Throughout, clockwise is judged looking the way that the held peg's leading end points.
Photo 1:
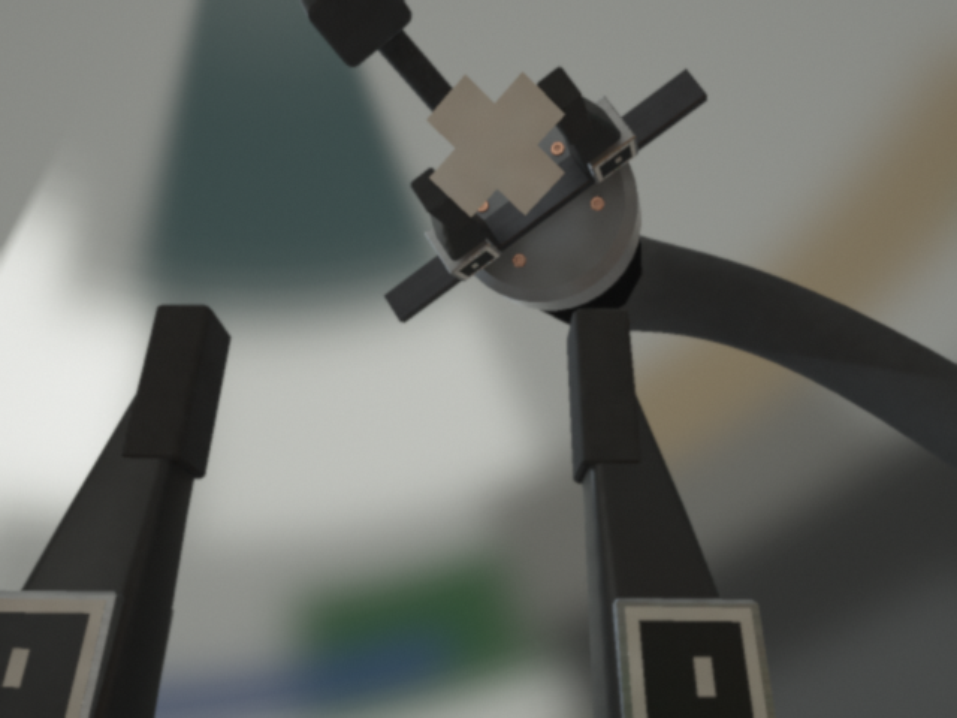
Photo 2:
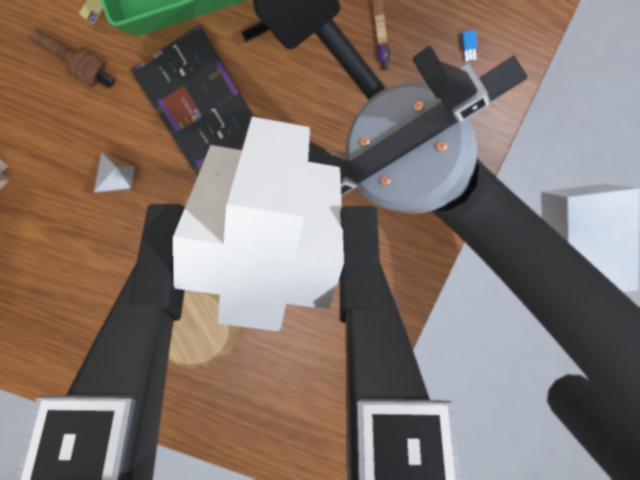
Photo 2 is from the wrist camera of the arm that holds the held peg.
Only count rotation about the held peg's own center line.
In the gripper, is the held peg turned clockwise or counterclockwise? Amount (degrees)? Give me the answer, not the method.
Clockwise, 11°
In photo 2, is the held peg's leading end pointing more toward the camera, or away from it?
Away
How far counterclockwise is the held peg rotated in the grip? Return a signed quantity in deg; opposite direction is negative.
-11
